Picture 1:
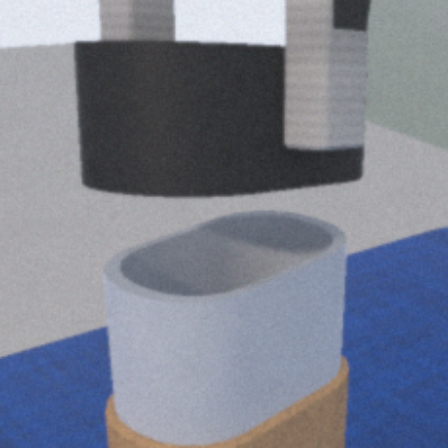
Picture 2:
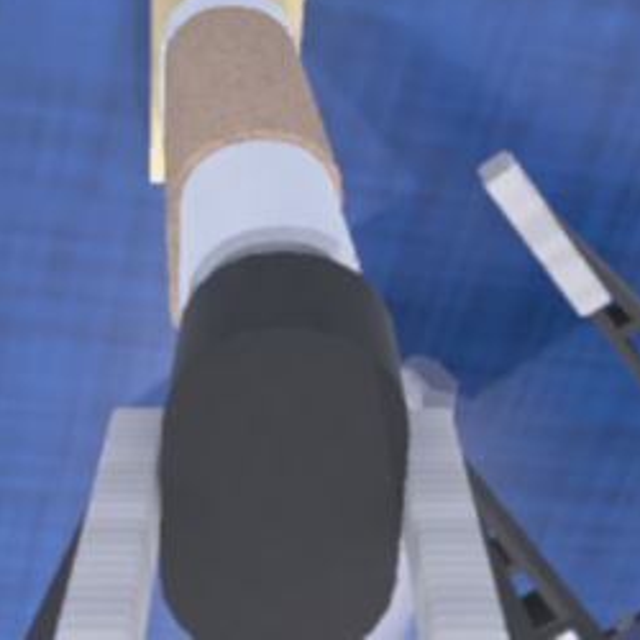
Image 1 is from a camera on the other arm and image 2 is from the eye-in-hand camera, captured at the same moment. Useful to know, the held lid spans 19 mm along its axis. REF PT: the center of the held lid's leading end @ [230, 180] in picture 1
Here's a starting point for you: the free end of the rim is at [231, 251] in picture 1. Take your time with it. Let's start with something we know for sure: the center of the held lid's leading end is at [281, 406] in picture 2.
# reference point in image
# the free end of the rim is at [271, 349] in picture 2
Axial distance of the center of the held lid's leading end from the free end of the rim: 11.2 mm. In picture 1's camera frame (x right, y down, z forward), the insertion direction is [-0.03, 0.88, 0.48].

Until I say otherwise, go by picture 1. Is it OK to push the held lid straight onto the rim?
Not yet. Swing the held lid's tail end 11.1 degrees nearer to the camera, pivoting on its leading end. Then guide it straight on.
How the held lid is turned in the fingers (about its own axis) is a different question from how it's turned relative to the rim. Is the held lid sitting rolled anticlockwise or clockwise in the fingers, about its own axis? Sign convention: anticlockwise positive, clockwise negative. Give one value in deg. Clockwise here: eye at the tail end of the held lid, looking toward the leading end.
-2.6
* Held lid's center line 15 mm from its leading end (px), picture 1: [229, 73]
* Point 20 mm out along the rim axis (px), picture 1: [229, 120]
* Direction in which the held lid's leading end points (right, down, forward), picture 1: [-0.02, 0.95, 0.30]
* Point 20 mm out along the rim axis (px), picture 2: [290, 458]
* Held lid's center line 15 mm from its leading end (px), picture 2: [281, 483]
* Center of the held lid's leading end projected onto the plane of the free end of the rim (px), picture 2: [271, 349]
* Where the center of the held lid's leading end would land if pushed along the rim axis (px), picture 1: [231, 250]
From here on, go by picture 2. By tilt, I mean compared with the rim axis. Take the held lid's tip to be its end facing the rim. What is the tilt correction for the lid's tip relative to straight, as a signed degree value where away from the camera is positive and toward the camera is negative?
-9.4°
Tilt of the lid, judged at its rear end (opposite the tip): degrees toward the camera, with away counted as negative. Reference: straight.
9.4°
